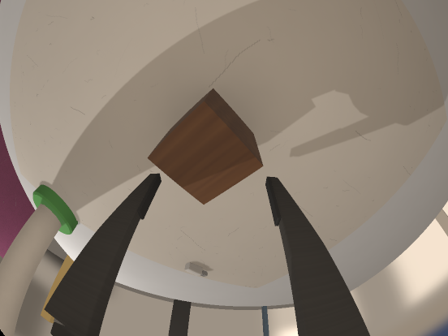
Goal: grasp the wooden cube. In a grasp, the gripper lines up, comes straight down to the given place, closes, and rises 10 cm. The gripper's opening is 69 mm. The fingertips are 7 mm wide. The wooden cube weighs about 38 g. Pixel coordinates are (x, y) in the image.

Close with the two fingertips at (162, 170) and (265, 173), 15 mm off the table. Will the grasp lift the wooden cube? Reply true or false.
false
